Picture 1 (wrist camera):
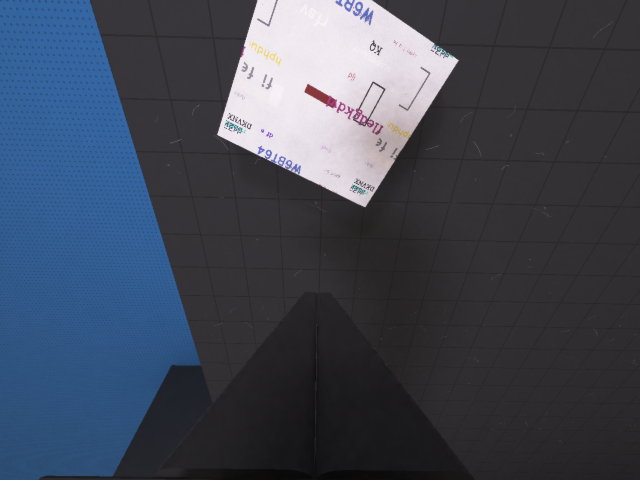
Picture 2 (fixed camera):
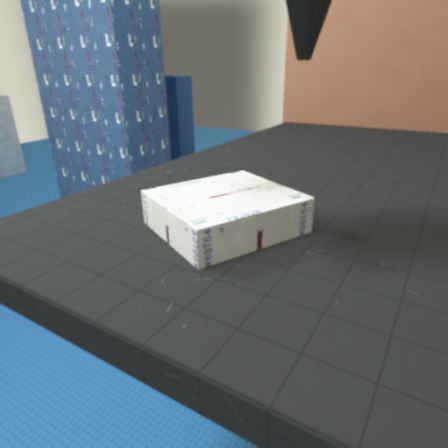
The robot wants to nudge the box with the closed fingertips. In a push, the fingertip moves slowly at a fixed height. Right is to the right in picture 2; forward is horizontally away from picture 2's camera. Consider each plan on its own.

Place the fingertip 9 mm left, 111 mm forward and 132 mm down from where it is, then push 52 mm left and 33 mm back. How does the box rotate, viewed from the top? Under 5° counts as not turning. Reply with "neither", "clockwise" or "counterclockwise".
counterclockwise

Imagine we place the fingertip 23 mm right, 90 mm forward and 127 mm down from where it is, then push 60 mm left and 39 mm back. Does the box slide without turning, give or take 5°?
Yes.
